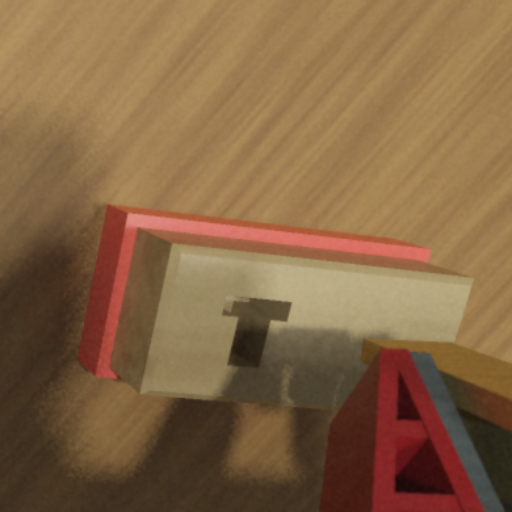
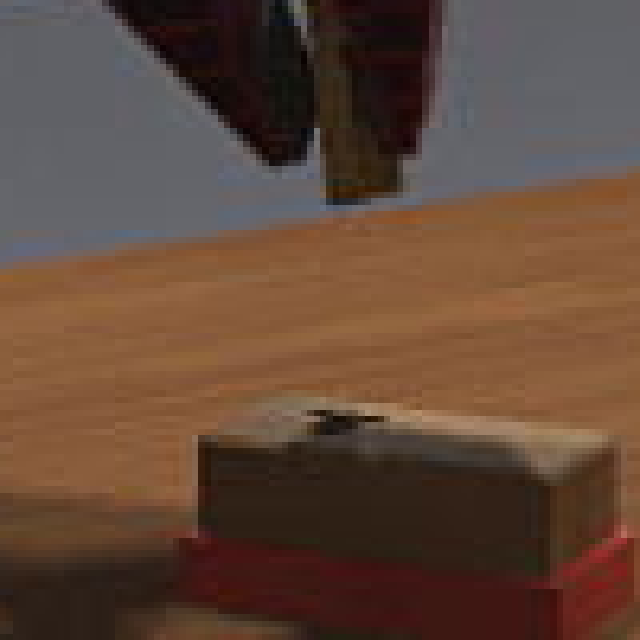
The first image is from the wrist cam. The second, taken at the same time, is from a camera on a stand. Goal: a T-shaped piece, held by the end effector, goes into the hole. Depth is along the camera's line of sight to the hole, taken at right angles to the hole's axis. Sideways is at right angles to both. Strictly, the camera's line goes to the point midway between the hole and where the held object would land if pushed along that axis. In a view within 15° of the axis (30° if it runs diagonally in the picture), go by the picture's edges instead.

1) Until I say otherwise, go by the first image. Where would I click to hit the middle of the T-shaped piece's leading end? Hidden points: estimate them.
(398, 381)
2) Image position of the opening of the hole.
(251, 333)
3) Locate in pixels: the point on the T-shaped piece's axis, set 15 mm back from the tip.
(476, 418)
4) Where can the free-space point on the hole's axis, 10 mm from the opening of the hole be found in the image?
(287, 353)
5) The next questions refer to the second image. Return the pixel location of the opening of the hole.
(336, 423)
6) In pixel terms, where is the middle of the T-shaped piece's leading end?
(358, 201)
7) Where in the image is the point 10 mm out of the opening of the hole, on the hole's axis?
(336, 351)
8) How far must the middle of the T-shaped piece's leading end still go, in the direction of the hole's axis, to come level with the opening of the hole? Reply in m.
0.030 m
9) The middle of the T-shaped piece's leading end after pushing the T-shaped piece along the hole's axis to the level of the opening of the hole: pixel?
(358, 419)
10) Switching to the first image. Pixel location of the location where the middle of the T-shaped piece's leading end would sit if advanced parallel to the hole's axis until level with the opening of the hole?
(266, 313)
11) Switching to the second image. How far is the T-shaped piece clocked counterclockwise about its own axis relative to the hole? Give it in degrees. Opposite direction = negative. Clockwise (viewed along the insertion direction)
5
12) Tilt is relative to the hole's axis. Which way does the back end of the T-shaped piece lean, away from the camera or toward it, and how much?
Away from the camera, 8 degrees.
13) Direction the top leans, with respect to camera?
Away from the camera.
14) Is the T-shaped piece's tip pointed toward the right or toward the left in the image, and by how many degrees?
Toward the right, 6°
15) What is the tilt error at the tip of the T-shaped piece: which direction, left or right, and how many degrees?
Right, 6°
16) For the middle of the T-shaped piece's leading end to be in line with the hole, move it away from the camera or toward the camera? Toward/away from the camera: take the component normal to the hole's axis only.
toward
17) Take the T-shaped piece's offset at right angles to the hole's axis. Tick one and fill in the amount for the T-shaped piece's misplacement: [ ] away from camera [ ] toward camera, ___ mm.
Away from camera, 2 mm
